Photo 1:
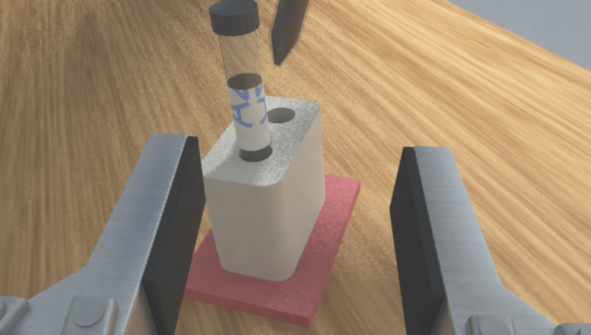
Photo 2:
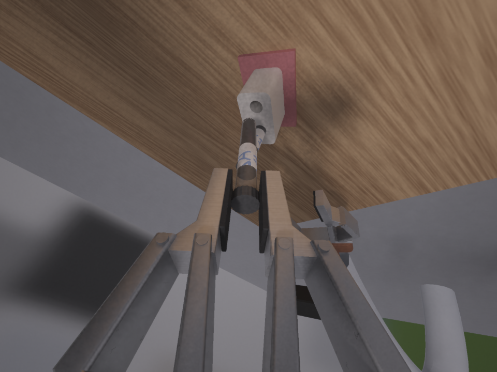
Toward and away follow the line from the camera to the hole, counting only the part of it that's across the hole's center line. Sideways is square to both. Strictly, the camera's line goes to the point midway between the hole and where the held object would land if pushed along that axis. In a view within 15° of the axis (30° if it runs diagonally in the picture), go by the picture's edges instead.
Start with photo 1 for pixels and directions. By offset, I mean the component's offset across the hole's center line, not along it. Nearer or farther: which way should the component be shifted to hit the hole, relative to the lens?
Nearer
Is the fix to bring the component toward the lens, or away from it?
Toward the lens, 1 mm.
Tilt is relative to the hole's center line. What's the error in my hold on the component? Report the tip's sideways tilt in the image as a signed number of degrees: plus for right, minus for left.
-20°
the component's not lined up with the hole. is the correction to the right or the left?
to the left
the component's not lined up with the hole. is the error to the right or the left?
to the right
